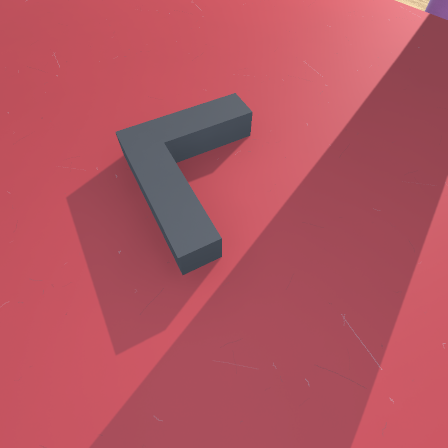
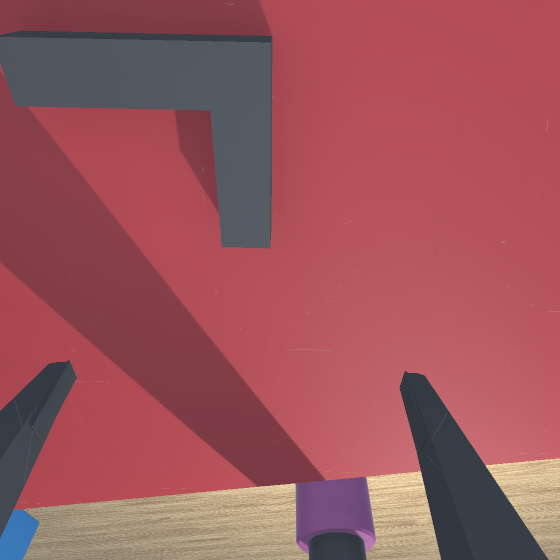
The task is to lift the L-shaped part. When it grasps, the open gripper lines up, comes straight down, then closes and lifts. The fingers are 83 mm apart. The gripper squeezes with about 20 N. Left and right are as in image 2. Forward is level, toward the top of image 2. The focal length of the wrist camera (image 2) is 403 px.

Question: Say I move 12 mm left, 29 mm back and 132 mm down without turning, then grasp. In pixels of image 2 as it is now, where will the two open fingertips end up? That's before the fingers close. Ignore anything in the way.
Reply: (169, 219) and (318, 224)

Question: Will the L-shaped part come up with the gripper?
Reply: Yes
